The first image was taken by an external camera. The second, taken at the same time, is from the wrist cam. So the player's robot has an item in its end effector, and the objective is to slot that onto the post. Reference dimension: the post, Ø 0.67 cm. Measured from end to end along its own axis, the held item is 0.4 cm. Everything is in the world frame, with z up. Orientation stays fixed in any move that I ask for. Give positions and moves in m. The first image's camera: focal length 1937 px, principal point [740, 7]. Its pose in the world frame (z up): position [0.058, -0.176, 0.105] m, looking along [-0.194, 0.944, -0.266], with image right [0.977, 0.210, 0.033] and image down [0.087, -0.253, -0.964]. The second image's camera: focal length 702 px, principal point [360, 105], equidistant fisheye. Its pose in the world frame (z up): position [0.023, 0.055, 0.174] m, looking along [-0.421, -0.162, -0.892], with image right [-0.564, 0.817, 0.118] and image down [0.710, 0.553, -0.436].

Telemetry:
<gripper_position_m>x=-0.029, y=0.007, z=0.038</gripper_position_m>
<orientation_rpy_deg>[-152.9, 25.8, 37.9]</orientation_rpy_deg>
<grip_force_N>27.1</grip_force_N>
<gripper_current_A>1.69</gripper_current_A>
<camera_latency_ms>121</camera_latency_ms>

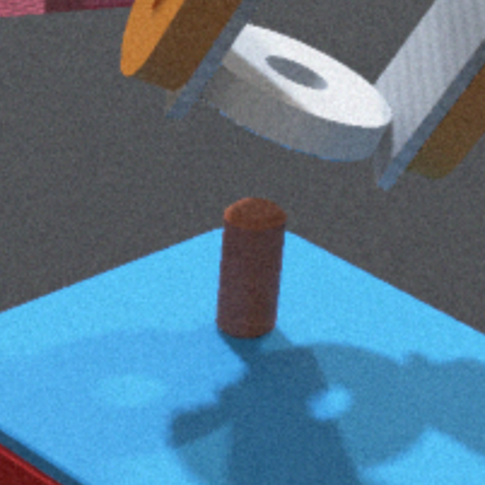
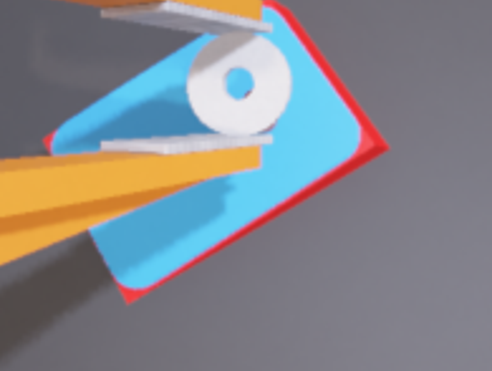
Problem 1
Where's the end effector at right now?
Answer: x=-0.029, y=0.007, z=0.038
